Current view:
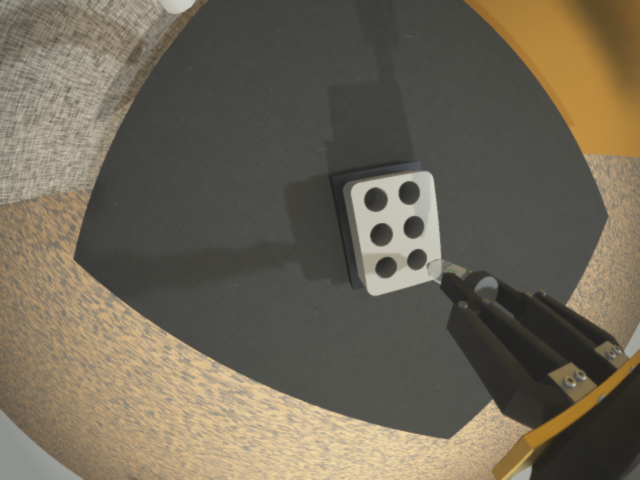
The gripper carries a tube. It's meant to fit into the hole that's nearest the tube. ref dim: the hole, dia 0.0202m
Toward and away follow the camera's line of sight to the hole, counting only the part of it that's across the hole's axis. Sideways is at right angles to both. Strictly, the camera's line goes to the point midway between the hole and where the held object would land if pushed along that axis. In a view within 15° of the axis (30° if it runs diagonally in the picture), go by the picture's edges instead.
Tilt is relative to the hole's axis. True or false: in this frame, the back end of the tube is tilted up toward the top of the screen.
True

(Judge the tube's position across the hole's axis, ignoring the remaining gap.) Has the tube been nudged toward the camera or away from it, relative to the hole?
Away from it

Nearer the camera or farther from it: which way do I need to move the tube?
Nearer the camera.
